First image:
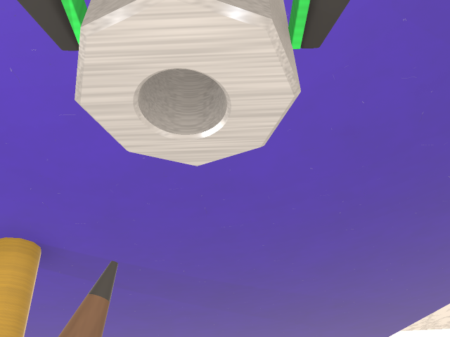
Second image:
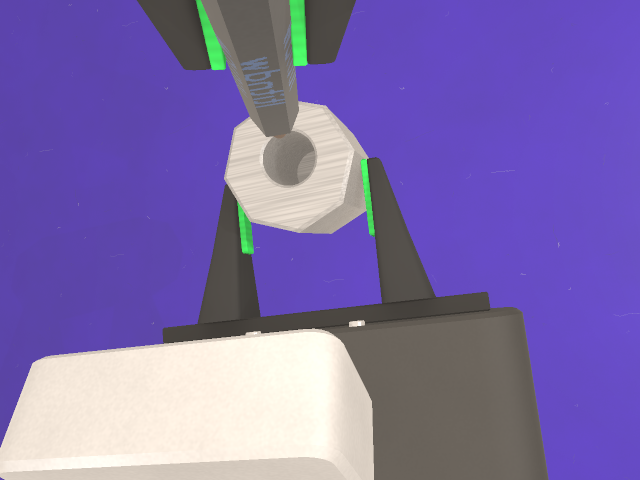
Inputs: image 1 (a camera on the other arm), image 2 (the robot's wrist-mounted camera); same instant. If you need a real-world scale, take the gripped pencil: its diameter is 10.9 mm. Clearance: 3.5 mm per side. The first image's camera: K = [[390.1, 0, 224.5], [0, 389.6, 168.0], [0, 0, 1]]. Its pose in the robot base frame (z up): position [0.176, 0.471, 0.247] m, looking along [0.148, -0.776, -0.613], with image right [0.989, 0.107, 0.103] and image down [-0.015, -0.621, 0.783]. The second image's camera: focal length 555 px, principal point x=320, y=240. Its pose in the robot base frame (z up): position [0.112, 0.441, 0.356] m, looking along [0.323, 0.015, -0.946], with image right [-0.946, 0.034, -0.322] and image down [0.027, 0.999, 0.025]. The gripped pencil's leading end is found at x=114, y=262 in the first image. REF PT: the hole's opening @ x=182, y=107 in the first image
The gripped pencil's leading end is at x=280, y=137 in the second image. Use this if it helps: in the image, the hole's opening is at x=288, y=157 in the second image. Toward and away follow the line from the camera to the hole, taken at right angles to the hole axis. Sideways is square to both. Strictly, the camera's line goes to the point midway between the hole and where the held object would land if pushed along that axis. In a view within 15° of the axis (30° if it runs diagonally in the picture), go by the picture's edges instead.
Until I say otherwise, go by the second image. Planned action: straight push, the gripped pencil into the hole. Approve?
No. Swing the gripped pencil's back end 9° toward the bottom of the picture and 11° to the far side, pivoting on its leading end. Move the gripped pencil 4 mm toward the bottom of the picture and 7 mm to the far side. Then push it straight in.
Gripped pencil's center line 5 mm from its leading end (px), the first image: x=100, y=295
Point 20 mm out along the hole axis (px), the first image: x=176, y=190
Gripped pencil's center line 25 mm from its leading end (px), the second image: x=274, y=110
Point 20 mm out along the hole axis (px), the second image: x=267, y=148
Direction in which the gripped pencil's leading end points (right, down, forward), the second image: [-0.01, 0.05, 1.00]
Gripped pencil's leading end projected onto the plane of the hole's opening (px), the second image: x=312, y=155
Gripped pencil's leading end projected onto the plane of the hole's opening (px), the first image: x=141, y=105
